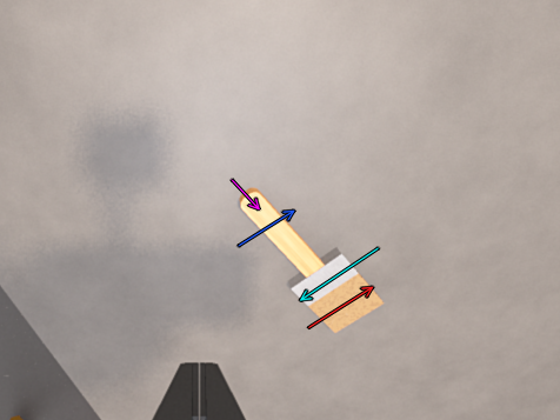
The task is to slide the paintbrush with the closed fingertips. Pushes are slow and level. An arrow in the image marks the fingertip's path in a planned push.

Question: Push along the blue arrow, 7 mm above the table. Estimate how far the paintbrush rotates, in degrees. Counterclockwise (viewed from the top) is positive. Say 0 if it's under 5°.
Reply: -21
